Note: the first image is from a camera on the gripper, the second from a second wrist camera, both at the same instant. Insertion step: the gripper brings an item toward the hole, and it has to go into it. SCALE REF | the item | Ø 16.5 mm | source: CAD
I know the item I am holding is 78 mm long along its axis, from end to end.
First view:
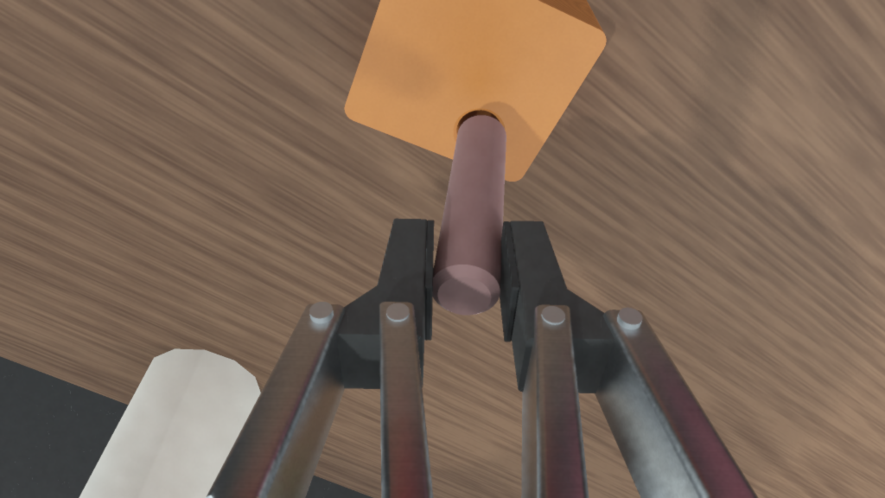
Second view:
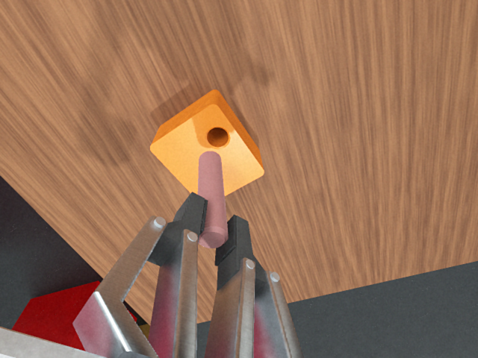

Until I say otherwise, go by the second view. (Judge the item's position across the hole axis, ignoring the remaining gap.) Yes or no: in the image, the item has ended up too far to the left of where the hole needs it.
Yes
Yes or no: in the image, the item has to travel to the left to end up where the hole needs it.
No
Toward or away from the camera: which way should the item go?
Toward the camera
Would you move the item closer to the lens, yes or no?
Yes
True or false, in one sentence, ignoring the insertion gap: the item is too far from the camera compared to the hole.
True, it is too far from the camera.
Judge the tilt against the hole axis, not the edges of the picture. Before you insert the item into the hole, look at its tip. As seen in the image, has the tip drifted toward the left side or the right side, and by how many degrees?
The left side, 4 degrees
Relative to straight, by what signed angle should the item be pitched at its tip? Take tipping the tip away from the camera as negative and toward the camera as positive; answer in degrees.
-2°
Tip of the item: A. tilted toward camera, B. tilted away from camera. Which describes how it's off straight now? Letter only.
A
